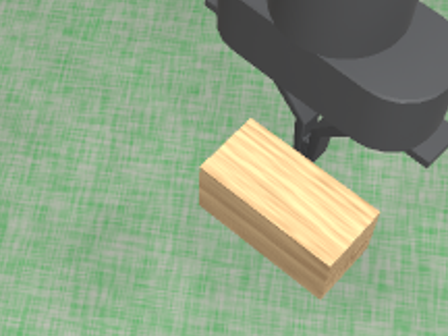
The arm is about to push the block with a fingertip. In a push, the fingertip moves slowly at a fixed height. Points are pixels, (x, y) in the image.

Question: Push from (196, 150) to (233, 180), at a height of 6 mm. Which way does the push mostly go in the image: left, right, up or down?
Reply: right

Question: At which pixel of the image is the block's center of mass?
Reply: (285, 208)

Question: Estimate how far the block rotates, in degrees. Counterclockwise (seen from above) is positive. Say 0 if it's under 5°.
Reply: 0
